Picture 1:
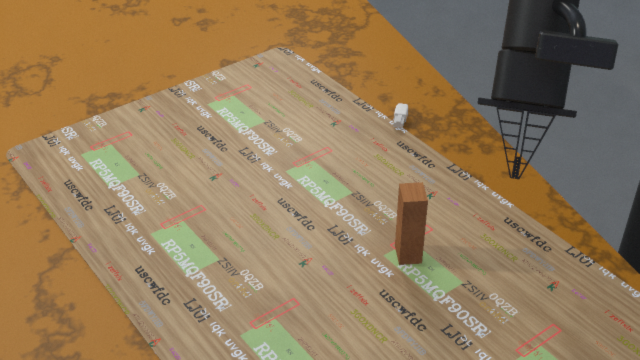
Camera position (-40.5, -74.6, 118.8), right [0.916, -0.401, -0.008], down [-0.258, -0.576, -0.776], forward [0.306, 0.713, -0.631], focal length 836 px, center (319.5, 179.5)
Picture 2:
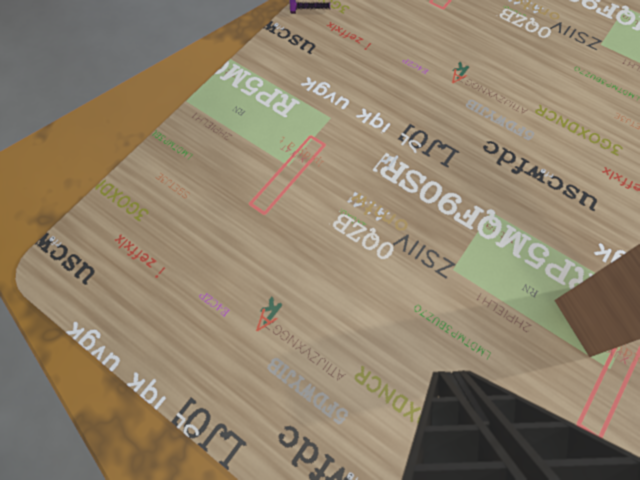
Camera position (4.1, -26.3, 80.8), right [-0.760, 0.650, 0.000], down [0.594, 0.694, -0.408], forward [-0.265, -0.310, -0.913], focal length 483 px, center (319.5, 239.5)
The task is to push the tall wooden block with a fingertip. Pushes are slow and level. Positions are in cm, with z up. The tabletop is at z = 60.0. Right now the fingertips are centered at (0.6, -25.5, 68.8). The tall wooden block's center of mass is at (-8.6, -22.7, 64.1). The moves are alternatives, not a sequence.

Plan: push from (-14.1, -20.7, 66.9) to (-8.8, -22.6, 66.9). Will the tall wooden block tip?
Yes

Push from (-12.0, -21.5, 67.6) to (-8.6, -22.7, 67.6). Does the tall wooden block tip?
Yes

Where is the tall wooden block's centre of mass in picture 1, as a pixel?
(410, 224)

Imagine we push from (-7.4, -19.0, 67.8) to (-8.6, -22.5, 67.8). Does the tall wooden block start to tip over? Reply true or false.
true

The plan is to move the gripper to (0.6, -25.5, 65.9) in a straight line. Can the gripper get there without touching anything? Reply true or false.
true
